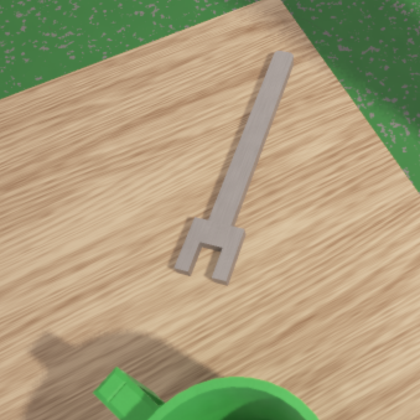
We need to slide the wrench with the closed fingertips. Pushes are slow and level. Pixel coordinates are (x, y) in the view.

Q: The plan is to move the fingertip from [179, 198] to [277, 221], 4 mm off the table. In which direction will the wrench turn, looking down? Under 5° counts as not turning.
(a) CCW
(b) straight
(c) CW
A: a
